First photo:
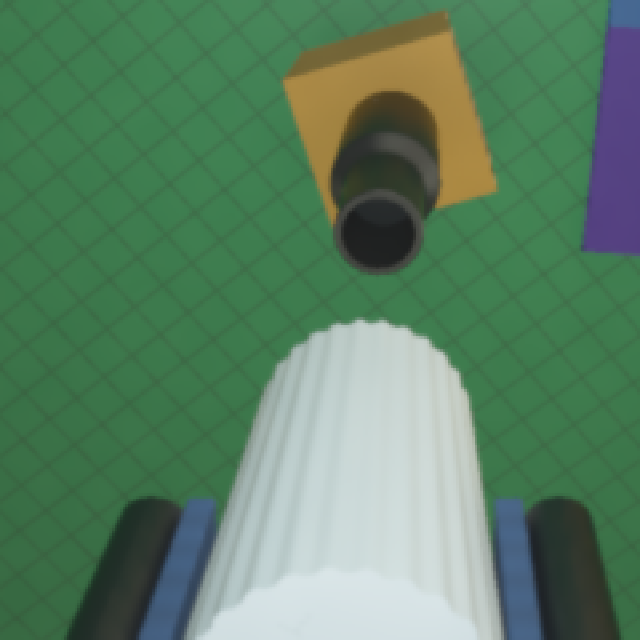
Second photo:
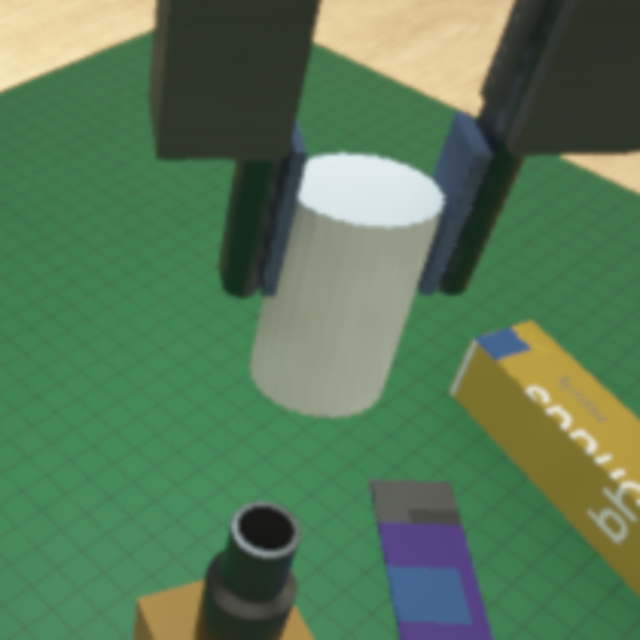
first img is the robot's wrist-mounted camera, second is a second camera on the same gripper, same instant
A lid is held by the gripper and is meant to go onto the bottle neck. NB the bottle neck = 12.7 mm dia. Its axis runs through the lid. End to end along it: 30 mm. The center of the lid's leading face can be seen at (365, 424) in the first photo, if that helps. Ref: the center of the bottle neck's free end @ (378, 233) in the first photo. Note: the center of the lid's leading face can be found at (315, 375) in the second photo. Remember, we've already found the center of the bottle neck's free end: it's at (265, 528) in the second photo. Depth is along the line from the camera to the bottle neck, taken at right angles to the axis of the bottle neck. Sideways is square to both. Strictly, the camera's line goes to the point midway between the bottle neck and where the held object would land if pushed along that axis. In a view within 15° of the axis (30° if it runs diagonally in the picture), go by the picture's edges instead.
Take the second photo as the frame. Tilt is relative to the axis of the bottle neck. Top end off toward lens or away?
away
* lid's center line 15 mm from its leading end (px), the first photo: (355, 541)
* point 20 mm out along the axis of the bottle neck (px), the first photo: (368, 311)
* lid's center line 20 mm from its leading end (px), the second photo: (346, 257)
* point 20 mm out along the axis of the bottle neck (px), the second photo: (285, 457)
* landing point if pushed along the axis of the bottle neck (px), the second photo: (271, 528)
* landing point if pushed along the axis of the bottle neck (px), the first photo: (386, 233)
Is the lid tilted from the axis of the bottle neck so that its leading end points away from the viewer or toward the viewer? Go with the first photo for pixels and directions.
away
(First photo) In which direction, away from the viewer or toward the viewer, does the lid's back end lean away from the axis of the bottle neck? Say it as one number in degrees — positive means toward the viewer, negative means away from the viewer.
7
